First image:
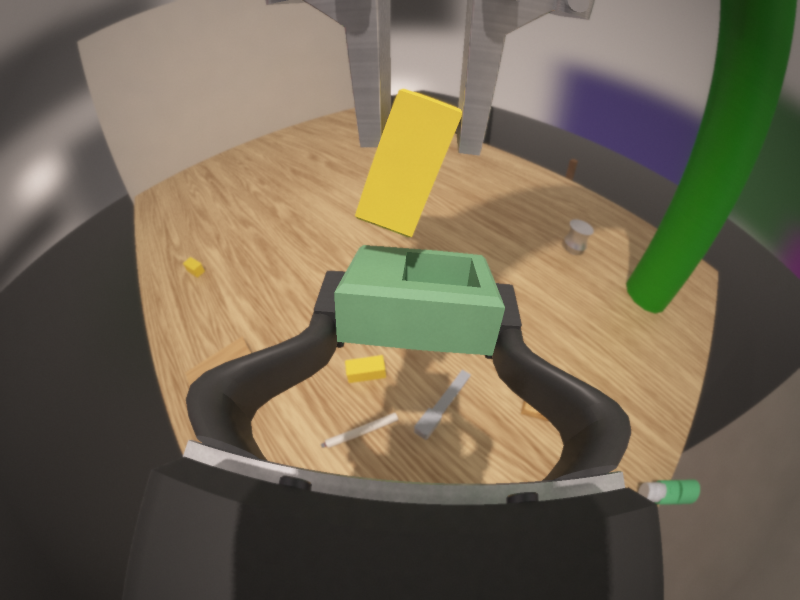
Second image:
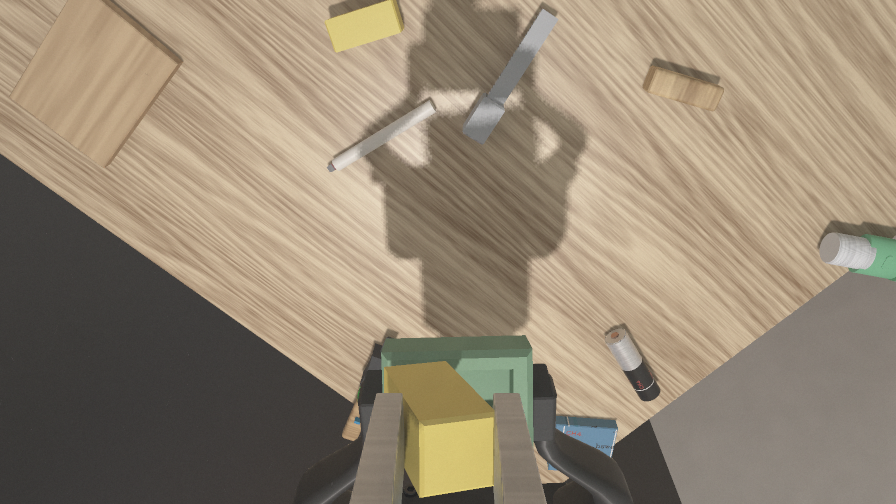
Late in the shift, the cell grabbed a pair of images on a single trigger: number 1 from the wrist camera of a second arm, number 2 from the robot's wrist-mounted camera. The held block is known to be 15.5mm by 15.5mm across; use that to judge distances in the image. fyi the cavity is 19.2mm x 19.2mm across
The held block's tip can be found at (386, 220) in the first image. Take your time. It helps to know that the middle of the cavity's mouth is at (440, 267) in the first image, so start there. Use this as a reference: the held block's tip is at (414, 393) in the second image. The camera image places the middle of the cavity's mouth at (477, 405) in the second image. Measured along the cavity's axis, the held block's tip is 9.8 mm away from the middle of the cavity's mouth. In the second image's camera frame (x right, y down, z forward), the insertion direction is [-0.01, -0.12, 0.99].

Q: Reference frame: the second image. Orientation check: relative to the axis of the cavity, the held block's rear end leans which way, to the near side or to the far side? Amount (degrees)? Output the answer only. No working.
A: far side, 2°
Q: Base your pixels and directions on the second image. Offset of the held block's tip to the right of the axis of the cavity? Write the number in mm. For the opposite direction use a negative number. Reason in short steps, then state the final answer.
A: Tip at (414, 393), cavity at (477, 405)
Gap along the axis ≈ 9.8 mm
Pushed straight in, it lands at (416, 380)
Its miss has a component of 60.2 px left
Scale that way ≈ 3.82 px/mm
Offset = 60.2 / 3.82 = 15.8 mm
So: -15.8
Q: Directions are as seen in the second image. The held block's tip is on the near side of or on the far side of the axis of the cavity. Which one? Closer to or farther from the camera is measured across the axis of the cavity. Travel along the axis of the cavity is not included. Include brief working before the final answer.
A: The second image: tip at (414, 393), cavity at (477, 405)
The first image: tip at (386, 220), cavity at (440, 267)
Let g be the gap along the axis, d the offset away from the second image's camera, and s the offset to the right in the second image
s ≈ -15.8 mm
In the second image it looks -5.1 mm out along the axis: 0.35 g + 0.93 d + 0.12 s = -5.1
In the first image it looks 11.4 mm out along the axis: 0.92 g - 0.4 d + 0.03 s = 11.4
Solving: g = 9.8 mm, d = -7.1 mm
So: near side
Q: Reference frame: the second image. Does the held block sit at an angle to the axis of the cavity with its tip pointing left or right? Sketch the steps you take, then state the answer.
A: Tip at (414, 393)
30 mm back along its center line: (451, 445)
If it were straight, that would be at (408, 444)
The difference has a component of 43.3 px right
At about 5.01 px/mm, that's 43.3 / 5.01 = 8.6 mm
Its rear end leans asin(8.6 / 30) = 17° that way, so its tip points left
So: left
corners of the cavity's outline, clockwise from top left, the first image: (406, 251), (471, 257), (481, 287), (402, 280)
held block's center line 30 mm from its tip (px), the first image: (425, 117)
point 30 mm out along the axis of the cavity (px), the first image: (452, 153)
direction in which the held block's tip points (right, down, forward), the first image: [-0.34, 0.79, 0.51]
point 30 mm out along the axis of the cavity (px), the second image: (484, 455)
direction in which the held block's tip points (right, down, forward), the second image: [-0.30, -0.13, 0.95]
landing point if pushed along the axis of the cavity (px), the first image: (385, 253)
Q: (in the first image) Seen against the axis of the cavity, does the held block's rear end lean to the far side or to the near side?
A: near side
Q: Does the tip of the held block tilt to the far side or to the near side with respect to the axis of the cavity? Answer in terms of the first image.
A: far side
